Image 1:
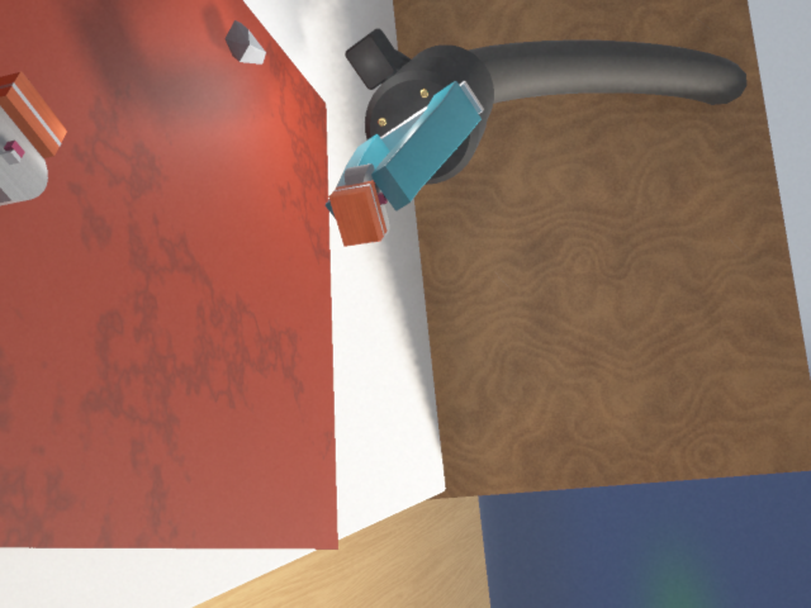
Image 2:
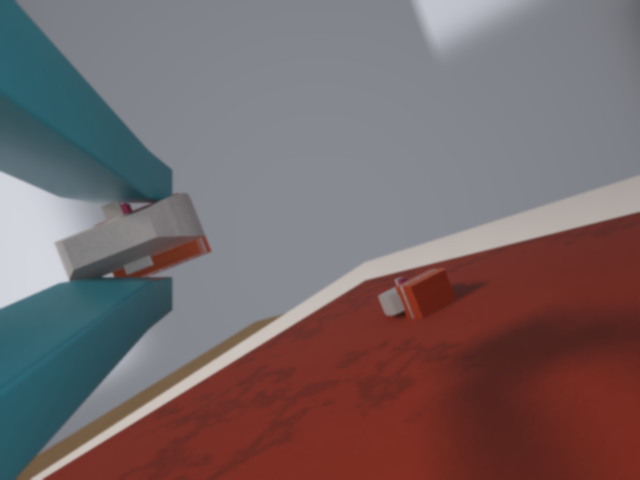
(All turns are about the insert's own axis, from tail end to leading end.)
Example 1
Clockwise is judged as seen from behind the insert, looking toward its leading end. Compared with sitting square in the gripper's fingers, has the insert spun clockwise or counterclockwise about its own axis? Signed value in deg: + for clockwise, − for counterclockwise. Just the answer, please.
-22
